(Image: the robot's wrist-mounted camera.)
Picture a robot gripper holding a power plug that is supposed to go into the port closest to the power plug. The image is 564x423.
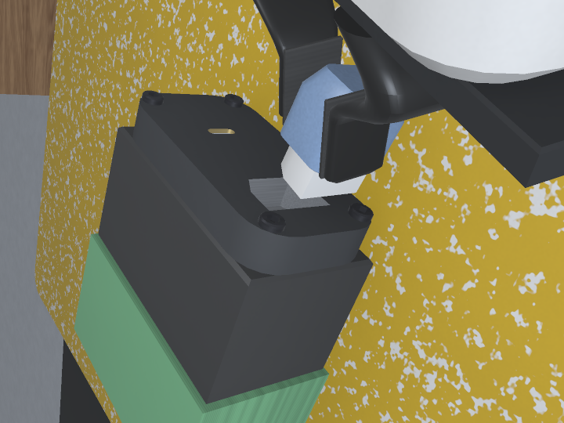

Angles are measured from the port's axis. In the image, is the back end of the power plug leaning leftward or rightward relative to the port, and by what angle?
Rightward, 5°
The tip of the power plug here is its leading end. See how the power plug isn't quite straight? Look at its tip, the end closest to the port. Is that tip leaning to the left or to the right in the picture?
Left
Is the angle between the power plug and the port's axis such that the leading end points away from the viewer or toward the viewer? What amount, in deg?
Away, 6°
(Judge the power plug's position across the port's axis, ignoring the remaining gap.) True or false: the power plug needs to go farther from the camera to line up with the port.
False
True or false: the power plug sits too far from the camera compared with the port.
True
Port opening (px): (285, 192)
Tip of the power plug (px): (314, 179)
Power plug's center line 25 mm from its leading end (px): (356, 96)
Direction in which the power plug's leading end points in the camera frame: [-0.34, 0.72, 0.60]
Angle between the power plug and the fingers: 22°
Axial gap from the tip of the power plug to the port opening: 3 mm
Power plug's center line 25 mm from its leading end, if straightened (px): (349, 89)
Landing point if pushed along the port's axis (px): (310, 189)
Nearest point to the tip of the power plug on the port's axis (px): (288, 182)
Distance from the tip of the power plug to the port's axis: 9 mm
